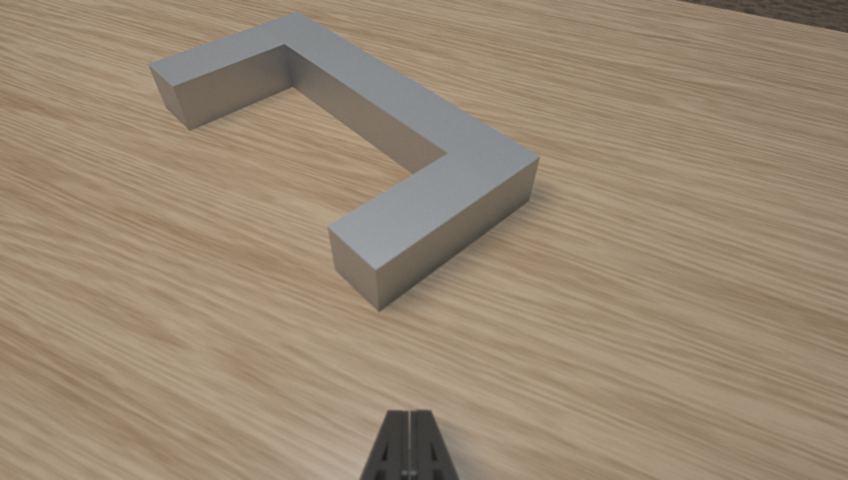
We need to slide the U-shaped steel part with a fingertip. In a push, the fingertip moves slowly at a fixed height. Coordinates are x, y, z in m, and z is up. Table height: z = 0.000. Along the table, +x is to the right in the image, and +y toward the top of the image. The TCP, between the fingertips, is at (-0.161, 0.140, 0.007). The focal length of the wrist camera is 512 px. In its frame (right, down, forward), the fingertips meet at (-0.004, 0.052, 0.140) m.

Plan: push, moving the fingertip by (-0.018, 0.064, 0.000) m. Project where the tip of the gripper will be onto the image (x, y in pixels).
(361, 250)

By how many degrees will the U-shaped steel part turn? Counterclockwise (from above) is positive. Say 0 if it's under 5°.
0
